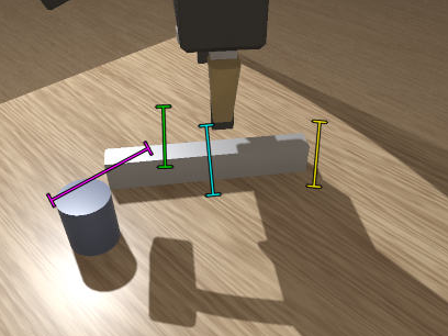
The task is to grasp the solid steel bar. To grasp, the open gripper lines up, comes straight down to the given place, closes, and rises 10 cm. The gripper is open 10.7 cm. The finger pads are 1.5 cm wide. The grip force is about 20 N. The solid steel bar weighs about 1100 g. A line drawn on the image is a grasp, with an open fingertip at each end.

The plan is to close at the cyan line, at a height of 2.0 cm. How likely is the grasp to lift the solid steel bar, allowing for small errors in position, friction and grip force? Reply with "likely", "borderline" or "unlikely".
likely
